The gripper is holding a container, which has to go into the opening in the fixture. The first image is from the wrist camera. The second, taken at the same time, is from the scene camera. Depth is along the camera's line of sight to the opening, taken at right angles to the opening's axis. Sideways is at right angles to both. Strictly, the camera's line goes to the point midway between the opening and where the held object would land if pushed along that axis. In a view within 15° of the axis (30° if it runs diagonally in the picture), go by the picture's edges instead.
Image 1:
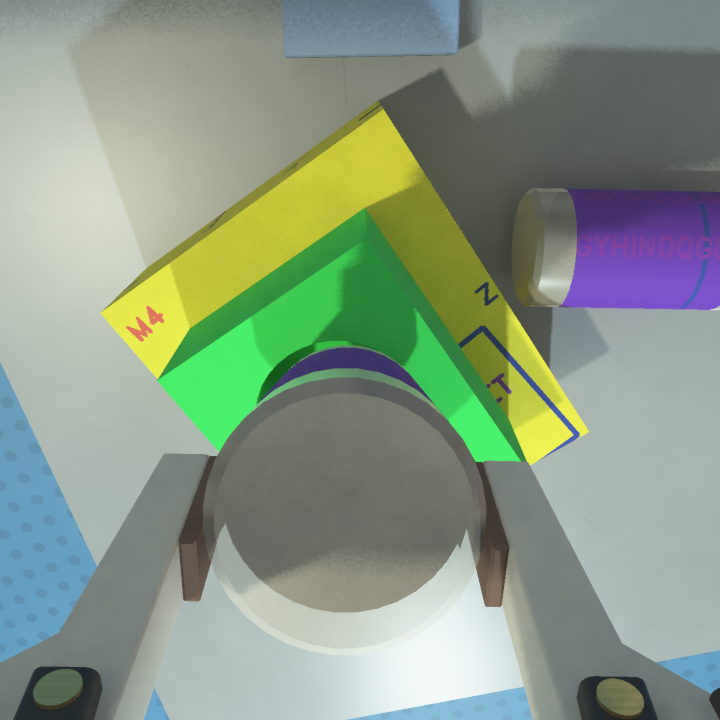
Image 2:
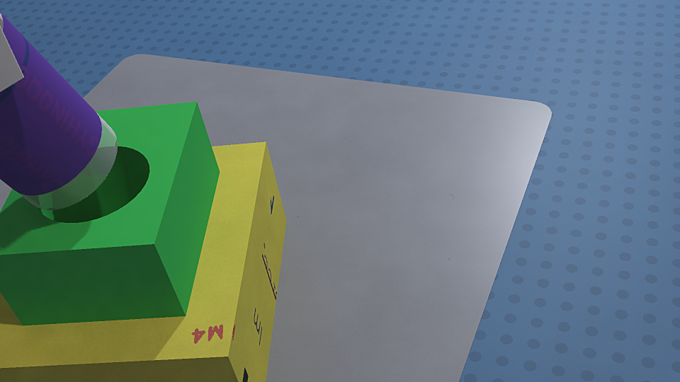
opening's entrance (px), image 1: (338, 418)
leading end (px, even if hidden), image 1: (347, 424)
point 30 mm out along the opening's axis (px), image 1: (335, 477)
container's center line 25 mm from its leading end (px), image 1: (346, 443)
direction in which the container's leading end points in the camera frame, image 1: [-0.01, -0.08, 1.00]
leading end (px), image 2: (73, 166)
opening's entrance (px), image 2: (93, 182)
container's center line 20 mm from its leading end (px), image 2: (40, 136)
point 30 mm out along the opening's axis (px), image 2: (64, 121)
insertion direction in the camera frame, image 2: [0.14, 0.73, 0.67]
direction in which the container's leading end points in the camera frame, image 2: [0.32, 0.52, 0.79]
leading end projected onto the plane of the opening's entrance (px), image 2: (82, 185)
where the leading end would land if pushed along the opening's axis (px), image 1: (347, 407)

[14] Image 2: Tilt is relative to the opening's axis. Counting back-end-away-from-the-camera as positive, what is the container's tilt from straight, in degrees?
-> -7 degrees

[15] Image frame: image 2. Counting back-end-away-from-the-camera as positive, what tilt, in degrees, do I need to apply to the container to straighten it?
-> 7 degrees

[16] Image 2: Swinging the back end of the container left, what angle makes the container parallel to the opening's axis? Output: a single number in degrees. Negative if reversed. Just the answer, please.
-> -16

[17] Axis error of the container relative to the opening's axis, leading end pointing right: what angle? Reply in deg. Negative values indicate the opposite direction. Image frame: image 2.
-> 16

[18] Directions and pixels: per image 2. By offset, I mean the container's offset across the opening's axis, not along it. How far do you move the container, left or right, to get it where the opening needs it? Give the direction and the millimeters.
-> 4.1 mm right

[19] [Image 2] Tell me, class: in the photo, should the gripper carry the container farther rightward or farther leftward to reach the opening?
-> It should carry it farther rightward.

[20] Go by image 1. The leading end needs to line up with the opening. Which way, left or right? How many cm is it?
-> 0.24 cm left

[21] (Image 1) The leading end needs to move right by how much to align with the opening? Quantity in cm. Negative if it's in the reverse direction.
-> -0.24
